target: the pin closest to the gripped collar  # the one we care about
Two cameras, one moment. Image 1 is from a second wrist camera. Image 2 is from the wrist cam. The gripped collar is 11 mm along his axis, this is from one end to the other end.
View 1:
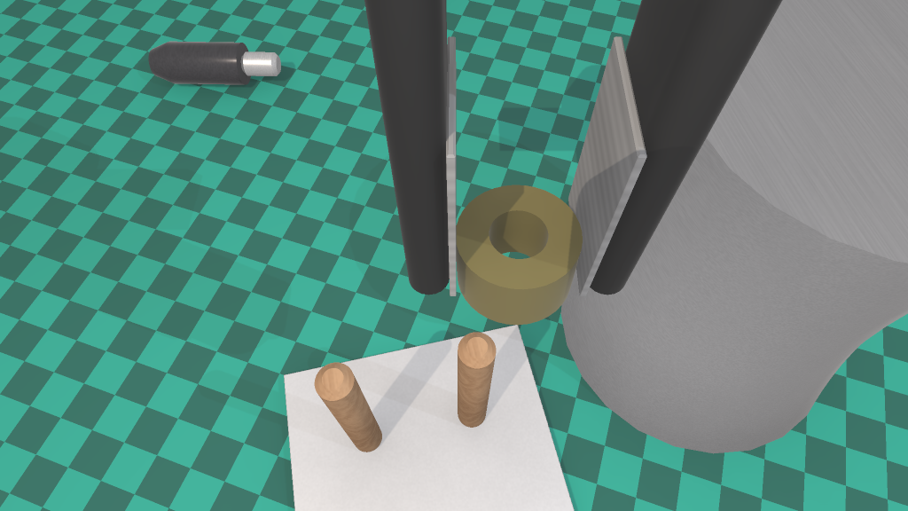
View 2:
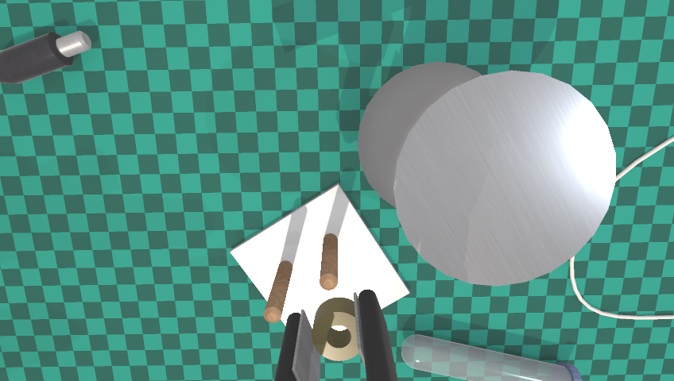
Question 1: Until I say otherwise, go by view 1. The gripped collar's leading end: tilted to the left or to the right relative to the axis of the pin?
right
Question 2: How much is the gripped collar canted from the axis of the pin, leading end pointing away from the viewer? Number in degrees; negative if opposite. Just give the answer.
-3
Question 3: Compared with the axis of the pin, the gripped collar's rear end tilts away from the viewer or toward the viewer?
away
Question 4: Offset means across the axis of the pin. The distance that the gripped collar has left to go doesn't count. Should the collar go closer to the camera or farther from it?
Closer
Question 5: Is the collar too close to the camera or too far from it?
Too far
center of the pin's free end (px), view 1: [477, 346]
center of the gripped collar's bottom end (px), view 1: [514, 274]
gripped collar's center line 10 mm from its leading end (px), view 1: [518, 238]
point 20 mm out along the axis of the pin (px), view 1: [480, 306]
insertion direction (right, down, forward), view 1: [0.00, 0.50, 0.87]
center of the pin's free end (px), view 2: [328, 283]
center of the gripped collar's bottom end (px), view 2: [339, 319]
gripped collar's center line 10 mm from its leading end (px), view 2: [338, 334]
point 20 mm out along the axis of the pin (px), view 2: [327, 307]
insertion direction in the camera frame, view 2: [0.00, -0.25, 0.97]
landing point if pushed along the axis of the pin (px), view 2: [339, 280]
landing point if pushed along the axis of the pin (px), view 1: [501, 346]
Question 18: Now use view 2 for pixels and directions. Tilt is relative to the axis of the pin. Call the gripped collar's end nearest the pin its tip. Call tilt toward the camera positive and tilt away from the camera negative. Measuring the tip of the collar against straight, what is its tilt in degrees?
-2°
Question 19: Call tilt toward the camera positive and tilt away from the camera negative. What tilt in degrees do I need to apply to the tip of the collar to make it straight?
+2°
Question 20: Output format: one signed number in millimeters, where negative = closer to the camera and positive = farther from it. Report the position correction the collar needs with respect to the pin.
1.9
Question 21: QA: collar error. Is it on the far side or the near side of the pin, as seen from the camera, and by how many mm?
Near side, 1.9 mm
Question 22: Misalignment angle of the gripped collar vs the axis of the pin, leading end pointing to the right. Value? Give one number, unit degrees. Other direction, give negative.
2
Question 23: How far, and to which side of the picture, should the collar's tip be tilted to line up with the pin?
2° to the left
